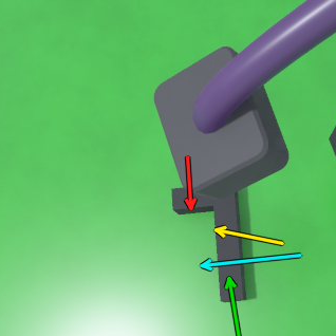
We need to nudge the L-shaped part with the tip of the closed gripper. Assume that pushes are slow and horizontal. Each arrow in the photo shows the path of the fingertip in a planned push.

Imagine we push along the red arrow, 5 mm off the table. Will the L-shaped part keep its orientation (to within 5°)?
No
